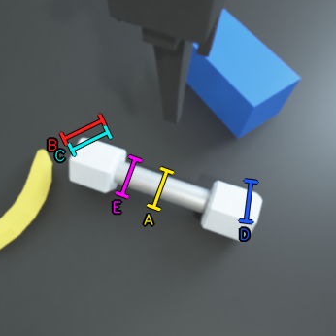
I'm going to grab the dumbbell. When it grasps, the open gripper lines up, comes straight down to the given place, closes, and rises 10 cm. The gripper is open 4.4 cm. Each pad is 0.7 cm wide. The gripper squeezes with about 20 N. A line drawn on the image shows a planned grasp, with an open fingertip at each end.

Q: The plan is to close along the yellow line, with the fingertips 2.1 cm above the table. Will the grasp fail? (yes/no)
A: no
